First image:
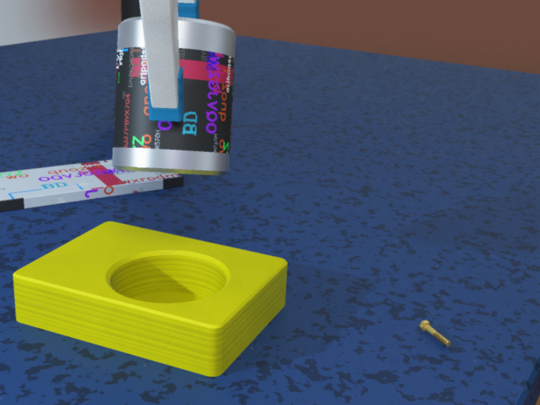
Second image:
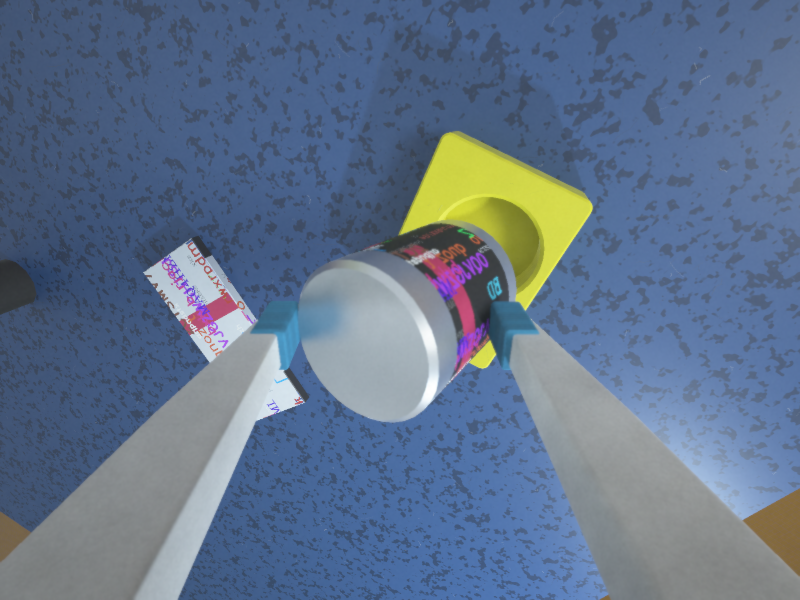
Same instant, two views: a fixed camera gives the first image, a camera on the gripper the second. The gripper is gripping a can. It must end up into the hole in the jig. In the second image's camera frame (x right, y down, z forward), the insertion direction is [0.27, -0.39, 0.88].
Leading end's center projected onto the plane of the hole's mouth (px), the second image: [470, 249]
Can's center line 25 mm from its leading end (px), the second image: [427, 300]
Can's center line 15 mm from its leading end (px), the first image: [172, 141]
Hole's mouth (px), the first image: [168, 274]
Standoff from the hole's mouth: 50.3 mm

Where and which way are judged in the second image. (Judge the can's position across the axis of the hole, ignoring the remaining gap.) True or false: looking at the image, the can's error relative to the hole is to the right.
False

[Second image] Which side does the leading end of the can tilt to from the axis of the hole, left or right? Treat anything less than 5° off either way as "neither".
Right

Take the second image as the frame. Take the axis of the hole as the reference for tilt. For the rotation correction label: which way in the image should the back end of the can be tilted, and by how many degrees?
Right, 16.9°
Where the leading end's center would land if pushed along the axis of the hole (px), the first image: [170, 267]
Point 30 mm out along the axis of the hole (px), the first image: [168, 217]
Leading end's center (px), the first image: [171, 172]
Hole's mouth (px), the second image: [484, 250]

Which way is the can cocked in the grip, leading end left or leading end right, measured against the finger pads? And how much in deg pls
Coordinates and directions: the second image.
33.8° right
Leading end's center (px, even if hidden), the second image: [455, 281]
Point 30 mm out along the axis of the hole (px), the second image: [479, 268]
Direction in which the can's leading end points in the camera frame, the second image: [0.55, -0.33, 0.77]
